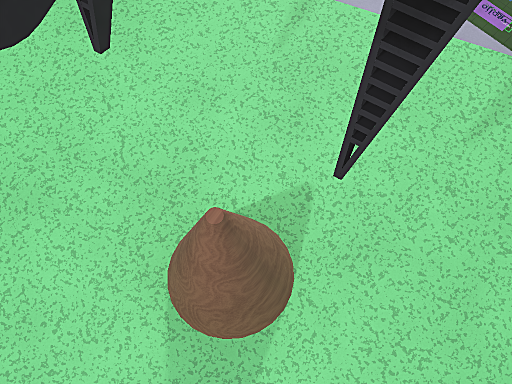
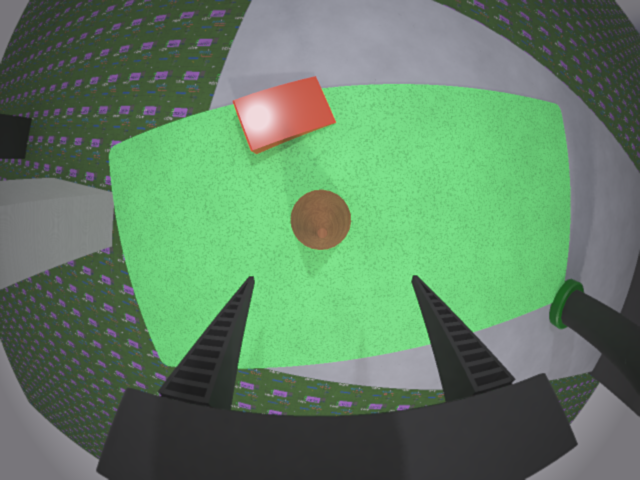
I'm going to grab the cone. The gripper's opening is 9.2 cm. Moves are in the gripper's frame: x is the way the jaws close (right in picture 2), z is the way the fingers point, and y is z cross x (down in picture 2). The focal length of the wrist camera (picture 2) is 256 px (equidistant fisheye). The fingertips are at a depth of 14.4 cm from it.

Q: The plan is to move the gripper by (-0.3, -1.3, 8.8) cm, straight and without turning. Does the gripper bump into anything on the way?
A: No

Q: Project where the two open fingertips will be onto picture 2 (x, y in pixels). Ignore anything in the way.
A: (271, 199) and (379, 199)
